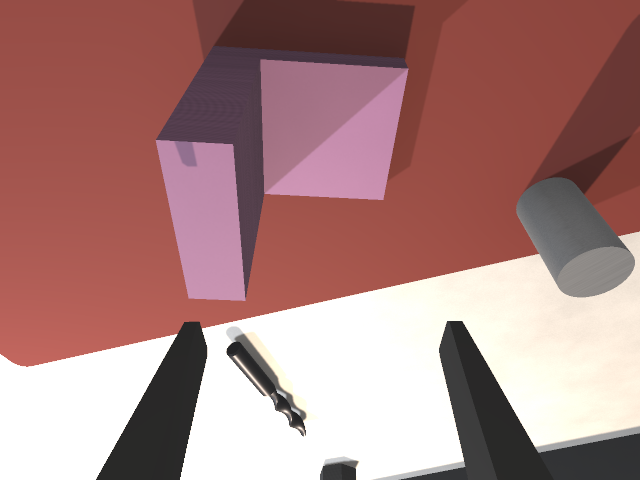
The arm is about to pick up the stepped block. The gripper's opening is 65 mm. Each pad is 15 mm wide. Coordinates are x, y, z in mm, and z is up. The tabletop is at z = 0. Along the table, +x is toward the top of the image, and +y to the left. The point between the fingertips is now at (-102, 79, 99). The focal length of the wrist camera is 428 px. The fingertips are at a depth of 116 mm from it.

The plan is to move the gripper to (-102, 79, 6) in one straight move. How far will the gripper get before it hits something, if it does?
About 25 mm

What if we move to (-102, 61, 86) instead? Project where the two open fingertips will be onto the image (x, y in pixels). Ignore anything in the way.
(275, 301) and (497, 300)
